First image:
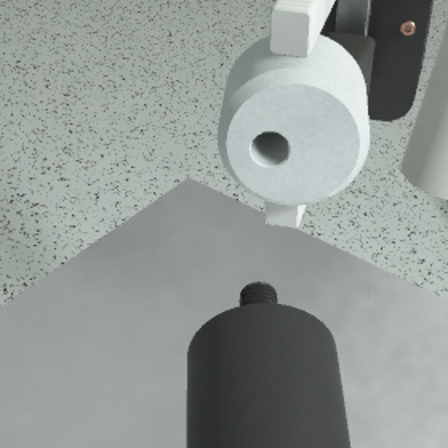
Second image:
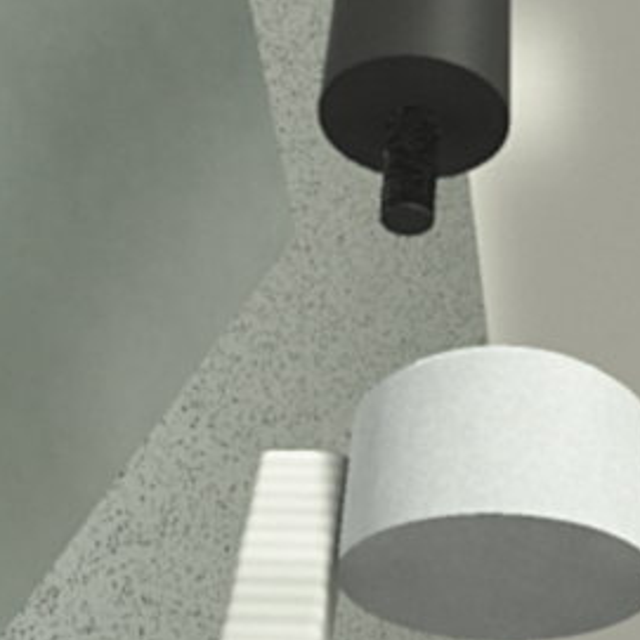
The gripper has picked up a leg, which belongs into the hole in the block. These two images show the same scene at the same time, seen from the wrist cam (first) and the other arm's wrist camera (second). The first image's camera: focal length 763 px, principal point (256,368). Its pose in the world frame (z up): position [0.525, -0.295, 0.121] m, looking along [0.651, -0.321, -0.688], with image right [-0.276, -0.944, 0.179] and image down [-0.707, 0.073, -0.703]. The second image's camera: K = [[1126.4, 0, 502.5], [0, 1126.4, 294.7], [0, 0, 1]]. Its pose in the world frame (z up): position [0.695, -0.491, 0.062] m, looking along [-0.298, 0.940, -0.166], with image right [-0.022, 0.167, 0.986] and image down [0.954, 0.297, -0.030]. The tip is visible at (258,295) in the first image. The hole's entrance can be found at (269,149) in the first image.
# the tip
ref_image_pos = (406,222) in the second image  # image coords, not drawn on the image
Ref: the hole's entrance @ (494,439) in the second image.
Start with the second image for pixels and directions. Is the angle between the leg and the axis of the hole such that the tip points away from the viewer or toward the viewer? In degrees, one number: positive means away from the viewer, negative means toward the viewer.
6
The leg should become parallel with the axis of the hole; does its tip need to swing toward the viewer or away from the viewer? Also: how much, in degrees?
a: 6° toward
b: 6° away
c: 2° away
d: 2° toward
a
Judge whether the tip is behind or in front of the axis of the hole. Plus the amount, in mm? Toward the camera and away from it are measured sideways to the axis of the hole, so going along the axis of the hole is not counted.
1.3 mm behind
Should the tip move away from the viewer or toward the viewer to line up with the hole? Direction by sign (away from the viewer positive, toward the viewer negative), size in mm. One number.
-1.3
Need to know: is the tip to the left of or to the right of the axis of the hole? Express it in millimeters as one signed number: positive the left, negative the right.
13.2
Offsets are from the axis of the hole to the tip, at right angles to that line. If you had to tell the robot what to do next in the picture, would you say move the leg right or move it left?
I'd say move it right.
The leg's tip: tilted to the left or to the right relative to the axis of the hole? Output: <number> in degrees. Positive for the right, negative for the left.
1
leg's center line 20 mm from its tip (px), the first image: (262,365)
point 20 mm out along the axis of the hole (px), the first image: (265,201)
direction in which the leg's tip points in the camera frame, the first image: [-0.04, -0.73, 0.68]
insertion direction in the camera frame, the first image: [0.06, -0.73, 0.68]
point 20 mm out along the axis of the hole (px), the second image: (498,306)
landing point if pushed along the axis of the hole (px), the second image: (385,438)
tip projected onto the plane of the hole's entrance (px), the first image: (266,199)
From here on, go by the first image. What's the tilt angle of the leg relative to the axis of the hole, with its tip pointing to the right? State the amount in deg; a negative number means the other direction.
-6
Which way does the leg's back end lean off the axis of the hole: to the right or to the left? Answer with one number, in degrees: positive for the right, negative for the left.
6
